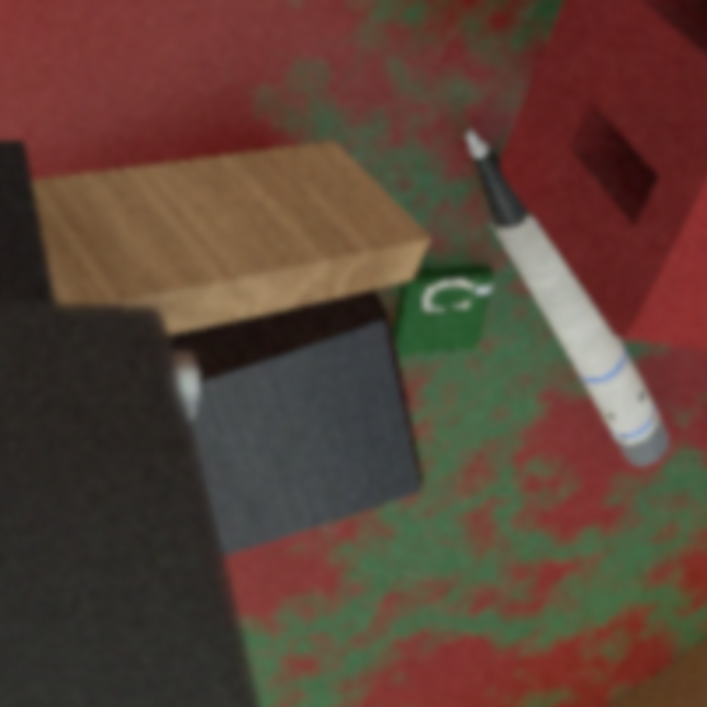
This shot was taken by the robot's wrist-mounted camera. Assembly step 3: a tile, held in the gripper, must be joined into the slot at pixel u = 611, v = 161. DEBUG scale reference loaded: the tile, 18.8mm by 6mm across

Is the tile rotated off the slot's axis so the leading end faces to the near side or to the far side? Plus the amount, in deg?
21 degrees to the far side

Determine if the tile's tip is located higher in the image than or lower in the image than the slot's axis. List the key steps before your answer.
Leading end at [373, 208], slot at [611, 161]
Gap along the axis ≈ 30.7 mm
Pushed straight in, it lands at [585, 246]
Its miss has a component of 88.7 px toward the bottom of the picture
Scale that way ≈ 8.16 px/mm
Offset = 88.7 / 8.16 = 10.9 mm
So: Lower

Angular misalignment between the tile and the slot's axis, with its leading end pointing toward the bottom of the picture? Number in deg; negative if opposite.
-14

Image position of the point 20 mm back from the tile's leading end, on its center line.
[240, 232]

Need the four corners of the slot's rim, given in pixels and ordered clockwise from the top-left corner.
[590, 99], [659, 176], [634, 228], [569, 148]

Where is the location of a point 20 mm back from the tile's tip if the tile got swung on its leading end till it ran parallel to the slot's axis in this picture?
[215, 178]
